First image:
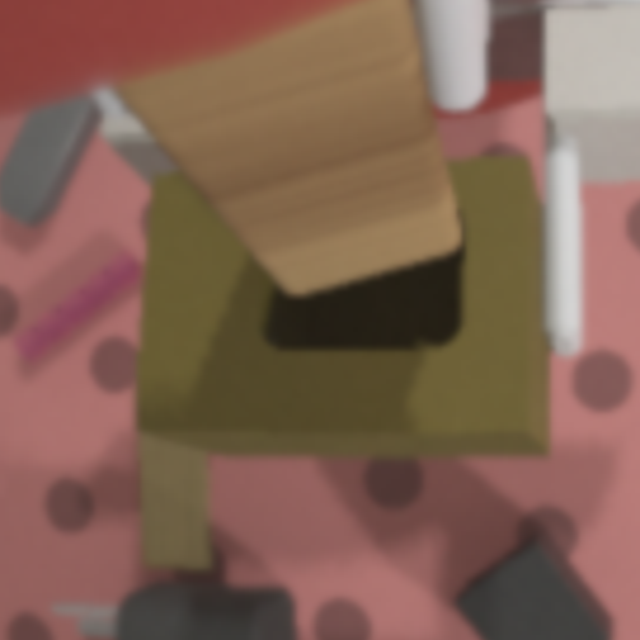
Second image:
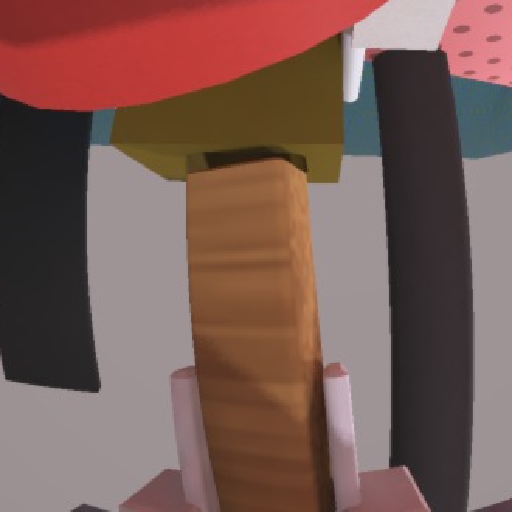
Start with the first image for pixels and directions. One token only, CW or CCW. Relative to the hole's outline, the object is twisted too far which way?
CCW
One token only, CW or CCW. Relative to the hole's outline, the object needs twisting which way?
CW
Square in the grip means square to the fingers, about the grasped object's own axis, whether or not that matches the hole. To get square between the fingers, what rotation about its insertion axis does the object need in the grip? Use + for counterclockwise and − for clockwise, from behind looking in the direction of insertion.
-16°
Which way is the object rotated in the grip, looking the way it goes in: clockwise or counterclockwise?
counterclockwise
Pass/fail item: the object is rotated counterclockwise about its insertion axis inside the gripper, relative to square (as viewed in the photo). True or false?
True
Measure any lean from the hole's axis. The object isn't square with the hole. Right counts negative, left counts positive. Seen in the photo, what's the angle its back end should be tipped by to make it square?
5°
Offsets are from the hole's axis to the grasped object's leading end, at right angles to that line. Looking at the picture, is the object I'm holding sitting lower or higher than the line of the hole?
higher
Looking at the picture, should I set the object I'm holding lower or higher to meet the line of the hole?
lower
